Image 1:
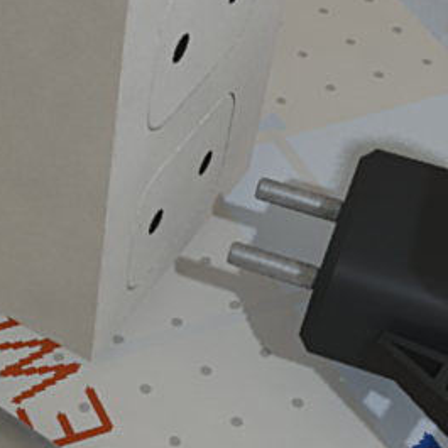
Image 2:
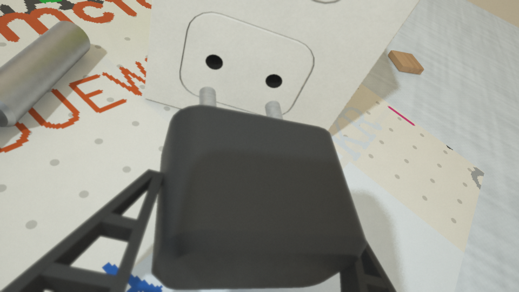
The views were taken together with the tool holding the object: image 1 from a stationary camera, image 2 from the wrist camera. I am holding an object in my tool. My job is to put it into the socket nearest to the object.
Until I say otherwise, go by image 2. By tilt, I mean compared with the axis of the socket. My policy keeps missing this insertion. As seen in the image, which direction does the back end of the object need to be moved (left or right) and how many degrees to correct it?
Left, 11.4 degrees
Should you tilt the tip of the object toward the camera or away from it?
away
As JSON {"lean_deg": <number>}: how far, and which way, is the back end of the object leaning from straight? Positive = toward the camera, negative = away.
{"lean_deg": -2.7}
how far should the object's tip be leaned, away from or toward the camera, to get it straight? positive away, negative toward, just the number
+2.7°
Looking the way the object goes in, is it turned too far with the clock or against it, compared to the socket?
With it
